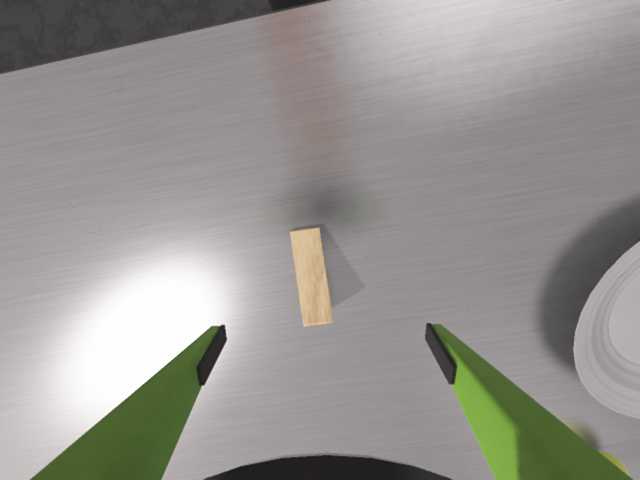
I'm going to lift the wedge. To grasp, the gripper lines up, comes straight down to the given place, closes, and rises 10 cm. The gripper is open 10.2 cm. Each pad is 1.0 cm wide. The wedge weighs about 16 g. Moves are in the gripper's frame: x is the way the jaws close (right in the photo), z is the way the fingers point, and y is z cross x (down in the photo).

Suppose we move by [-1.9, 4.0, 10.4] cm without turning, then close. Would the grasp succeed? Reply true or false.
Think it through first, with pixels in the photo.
Open fingertips: [247, 300] and [361, 299]
Their height above the table: 0.5 cm
Way in: clear.
The fingers overlap it by 1.7 cm from their tips.
Width at the pads: 2.4 cm
Once gripped, the pads press on it head-on.
Weight: about 16 g
Center of mass: [313, 285], 1.6 cm horizontally from the middle of where it's gripped
The pads can hold that.
Answer: true

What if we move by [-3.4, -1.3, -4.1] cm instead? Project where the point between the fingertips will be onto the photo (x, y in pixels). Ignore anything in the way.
[234, 369]

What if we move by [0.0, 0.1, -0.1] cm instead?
[325, 333]

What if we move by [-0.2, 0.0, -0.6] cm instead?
[320, 339]

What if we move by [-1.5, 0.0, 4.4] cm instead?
[301, 291]
